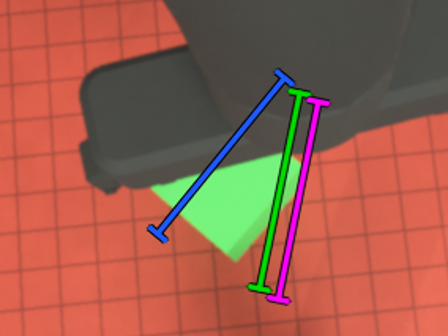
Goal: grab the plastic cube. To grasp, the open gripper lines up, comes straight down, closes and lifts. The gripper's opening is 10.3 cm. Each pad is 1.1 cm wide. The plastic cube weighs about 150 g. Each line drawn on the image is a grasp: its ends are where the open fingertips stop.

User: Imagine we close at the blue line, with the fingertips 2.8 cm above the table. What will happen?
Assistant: It's held firmly, and lifts cleanly.
